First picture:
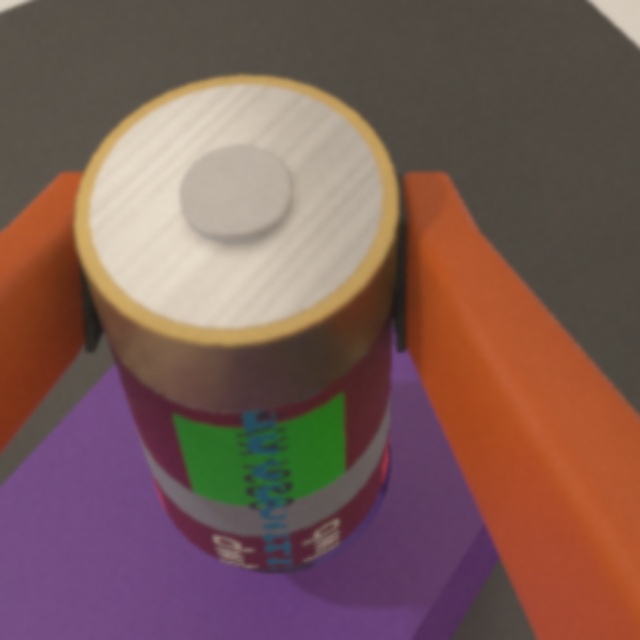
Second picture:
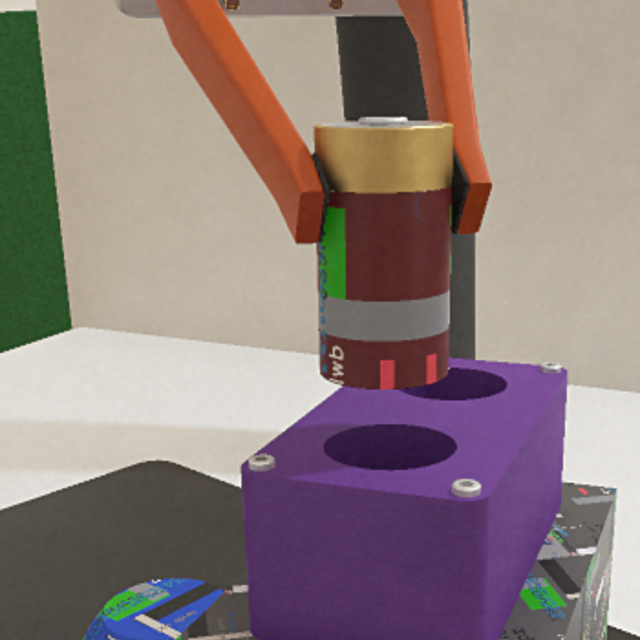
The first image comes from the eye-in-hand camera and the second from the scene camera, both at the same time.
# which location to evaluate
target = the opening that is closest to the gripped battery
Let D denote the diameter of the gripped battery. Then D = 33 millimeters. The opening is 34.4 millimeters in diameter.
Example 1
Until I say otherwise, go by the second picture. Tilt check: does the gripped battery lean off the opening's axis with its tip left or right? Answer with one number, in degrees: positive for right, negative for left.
0
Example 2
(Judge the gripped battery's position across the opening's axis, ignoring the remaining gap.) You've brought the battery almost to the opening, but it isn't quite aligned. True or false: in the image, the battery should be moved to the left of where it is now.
False
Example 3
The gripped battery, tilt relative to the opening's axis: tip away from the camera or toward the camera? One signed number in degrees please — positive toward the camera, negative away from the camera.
0
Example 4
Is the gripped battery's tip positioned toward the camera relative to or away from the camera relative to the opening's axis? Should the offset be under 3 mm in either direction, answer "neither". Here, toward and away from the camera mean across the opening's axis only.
Away
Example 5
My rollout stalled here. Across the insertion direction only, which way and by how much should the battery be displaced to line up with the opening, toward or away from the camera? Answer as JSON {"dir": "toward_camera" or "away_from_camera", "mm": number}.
{"dir": "toward_camera", "mm": 5.9}
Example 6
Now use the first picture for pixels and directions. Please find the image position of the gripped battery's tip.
(271, 446)
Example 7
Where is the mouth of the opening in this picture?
(281, 457)
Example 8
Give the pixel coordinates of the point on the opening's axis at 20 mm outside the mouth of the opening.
(274, 399)
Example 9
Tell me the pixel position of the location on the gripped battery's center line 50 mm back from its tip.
(244, 254)
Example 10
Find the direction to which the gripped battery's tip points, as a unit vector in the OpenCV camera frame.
[0.01, 0.69, 0.73]
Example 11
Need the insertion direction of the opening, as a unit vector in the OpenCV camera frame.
[0.00, 0.69, 0.72]
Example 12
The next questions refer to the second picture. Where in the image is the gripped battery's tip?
(383, 372)
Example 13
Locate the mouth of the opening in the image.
(389, 445)
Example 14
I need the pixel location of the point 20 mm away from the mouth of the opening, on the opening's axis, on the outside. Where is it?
(389, 370)
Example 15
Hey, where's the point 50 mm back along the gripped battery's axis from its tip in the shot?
(383, 171)
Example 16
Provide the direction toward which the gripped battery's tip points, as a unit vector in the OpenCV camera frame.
[0.01, 0.94, 0.33]
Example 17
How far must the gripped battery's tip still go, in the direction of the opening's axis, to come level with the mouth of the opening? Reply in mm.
18.0 mm
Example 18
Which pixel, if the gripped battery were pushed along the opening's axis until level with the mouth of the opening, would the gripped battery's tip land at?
(384, 438)
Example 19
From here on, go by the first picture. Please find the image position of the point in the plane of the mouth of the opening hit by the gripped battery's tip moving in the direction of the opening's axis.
(277, 496)
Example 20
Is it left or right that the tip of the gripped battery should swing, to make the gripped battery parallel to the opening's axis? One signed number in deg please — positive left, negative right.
0
